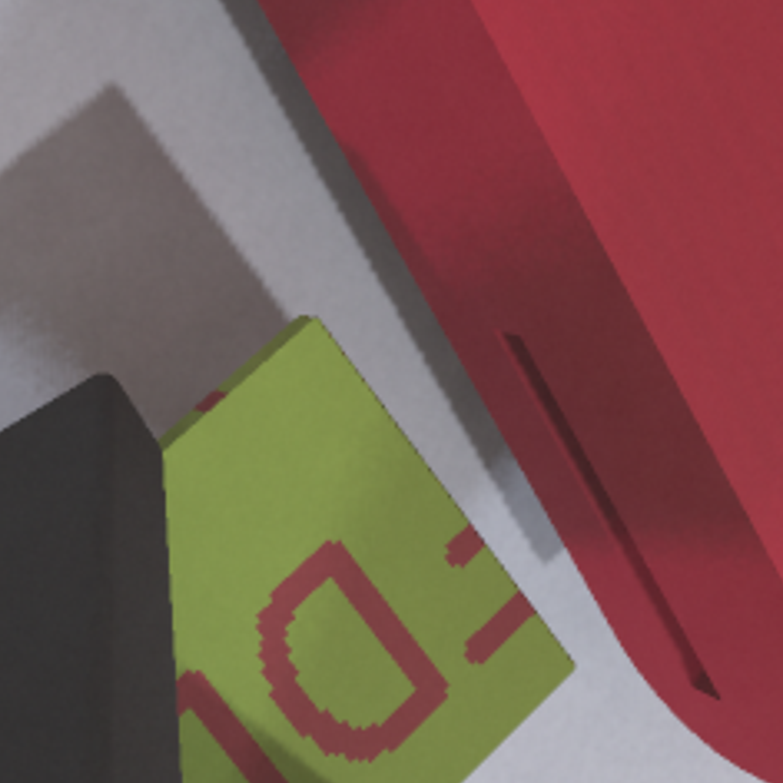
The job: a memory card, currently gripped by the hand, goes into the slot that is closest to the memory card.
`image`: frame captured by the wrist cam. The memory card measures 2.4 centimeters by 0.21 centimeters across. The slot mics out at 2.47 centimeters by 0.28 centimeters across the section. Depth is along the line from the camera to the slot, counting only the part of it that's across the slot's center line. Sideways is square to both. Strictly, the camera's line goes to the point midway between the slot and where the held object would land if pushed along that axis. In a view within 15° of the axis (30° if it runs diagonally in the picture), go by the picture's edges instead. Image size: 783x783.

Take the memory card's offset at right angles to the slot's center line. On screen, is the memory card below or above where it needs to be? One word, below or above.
above

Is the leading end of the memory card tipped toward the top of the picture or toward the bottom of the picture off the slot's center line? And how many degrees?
4° up

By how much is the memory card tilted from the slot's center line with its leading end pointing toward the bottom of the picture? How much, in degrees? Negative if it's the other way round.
-4

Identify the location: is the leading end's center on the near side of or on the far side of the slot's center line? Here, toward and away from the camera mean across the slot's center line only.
Near side

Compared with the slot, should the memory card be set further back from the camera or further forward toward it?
Further back

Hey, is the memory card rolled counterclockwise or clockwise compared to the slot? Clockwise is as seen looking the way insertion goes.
Counterclockwise

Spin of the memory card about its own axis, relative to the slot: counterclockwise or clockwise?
Counterclockwise
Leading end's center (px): (441, 490)
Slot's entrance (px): (609, 517)
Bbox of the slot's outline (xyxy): [492, 328, 723, 702]
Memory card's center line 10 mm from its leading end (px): (303, 619)
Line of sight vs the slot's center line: 70°
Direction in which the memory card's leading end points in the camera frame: [0.75, -0.61, 0.26]

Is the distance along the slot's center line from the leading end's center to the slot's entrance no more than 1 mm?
No
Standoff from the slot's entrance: 7.6 mm
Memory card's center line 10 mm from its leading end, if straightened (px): (294, 606)
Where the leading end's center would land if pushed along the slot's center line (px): (548, 406)
